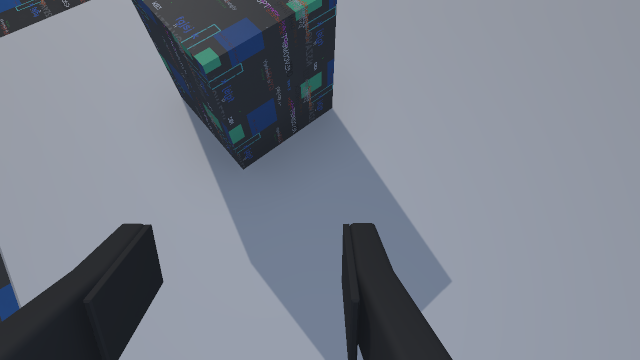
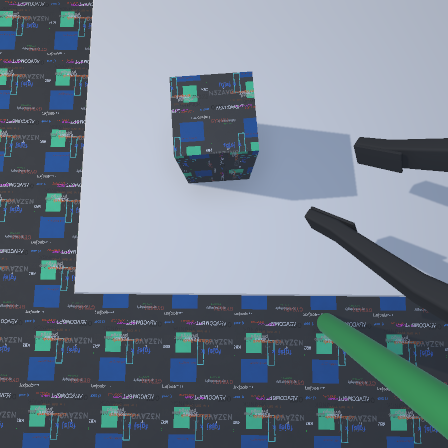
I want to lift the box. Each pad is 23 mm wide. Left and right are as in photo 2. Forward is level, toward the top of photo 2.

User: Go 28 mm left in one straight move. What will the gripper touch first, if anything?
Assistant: Nothing
